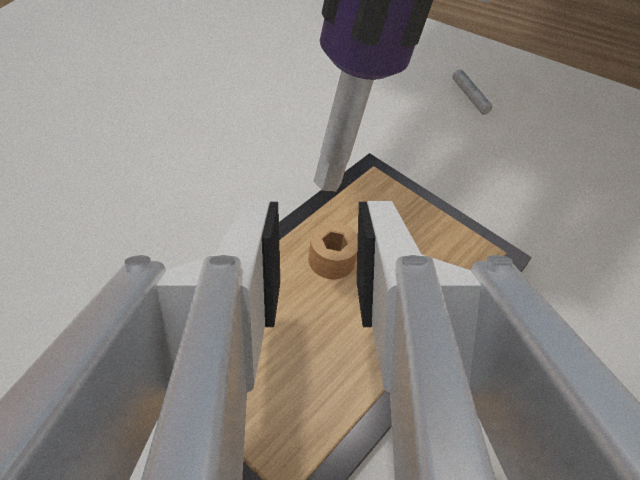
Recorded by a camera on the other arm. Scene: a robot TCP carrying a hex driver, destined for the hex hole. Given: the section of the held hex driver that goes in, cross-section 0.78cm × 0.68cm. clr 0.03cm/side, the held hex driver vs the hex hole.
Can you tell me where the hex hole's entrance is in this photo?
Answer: [335, 240]
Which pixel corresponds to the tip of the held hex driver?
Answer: [327, 183]
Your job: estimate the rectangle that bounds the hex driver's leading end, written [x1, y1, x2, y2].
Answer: [315, 176, 338, 191]
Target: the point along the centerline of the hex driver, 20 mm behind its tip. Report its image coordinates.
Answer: [343, 124]
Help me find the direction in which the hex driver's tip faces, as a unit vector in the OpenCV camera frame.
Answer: [-0.20, 0.66, 0.73]
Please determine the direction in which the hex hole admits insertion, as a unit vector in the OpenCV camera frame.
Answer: [-0.09, 0.62, 0.78]
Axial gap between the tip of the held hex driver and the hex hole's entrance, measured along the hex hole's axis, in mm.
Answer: 33 mm
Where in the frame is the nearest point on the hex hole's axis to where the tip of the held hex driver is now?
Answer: [348, 167]
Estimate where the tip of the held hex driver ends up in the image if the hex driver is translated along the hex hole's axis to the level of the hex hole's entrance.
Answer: [316, 256]
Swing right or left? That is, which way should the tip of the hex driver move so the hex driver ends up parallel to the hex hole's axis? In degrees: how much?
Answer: 6° right
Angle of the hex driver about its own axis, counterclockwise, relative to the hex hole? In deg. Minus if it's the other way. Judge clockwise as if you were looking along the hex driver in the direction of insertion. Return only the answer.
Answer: 19
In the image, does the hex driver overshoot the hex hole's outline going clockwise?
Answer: No.
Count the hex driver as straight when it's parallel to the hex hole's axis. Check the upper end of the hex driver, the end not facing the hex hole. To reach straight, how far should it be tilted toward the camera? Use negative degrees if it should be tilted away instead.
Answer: 4°
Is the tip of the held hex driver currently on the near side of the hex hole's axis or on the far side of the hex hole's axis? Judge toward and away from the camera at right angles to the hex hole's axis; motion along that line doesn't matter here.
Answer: Near side
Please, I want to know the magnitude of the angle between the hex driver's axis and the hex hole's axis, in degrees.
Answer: 7
